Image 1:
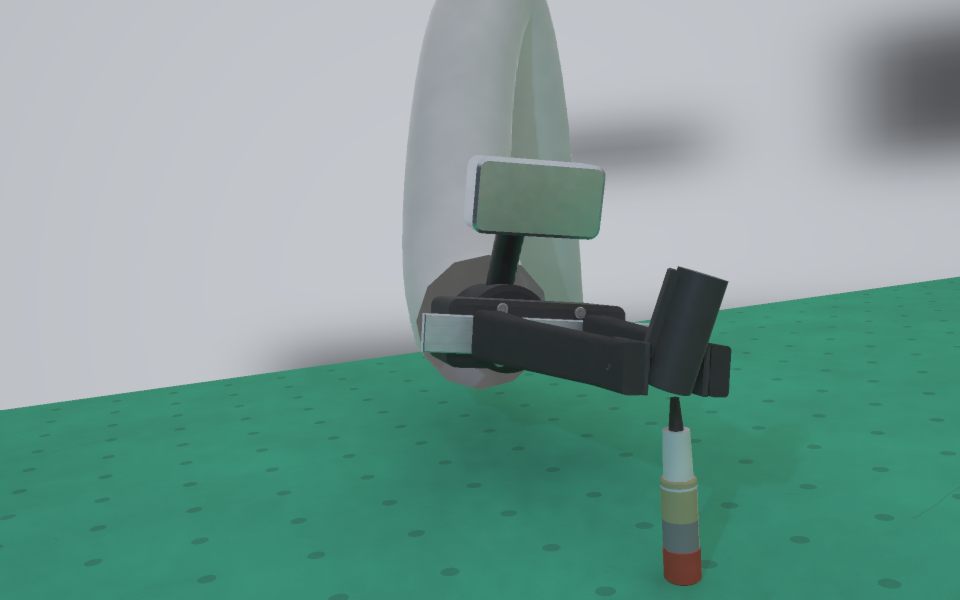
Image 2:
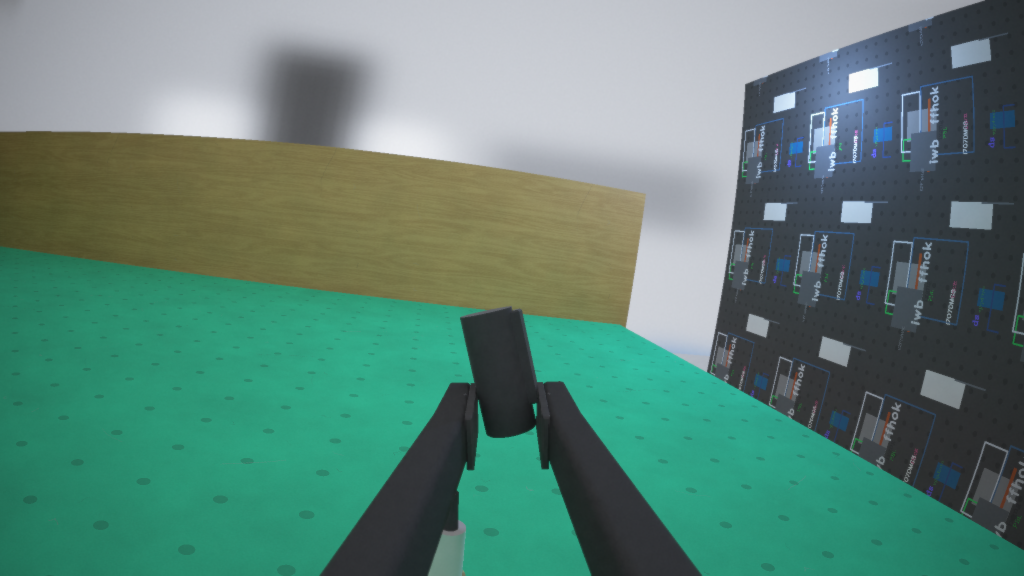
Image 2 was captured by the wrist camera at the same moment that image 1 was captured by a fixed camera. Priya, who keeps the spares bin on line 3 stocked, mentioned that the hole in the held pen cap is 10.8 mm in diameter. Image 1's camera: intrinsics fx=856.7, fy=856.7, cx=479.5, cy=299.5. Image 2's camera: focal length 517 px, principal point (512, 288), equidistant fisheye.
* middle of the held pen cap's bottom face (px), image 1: (665, 387)
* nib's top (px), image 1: (674, 397)
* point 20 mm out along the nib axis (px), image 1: (671, 334)
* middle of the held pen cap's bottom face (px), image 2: (511, 429)
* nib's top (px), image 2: (453, 492)
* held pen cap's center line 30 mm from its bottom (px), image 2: (488, 323)
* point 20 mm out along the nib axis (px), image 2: (461, 416)
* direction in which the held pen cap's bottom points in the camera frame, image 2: [0.21, 0.98, 0.02]
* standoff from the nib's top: 0.96 cm
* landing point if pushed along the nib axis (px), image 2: (506, 460)
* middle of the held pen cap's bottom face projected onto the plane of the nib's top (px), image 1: (667, 420)
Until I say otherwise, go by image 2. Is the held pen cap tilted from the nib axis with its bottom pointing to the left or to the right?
right
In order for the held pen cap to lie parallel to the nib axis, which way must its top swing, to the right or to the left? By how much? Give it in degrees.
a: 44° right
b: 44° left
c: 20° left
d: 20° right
d
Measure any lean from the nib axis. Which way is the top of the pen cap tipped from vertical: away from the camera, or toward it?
away
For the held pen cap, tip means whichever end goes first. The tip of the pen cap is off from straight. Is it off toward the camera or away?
toward
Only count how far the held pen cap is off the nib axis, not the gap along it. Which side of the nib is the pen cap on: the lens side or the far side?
the far side
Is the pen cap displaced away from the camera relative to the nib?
Yes
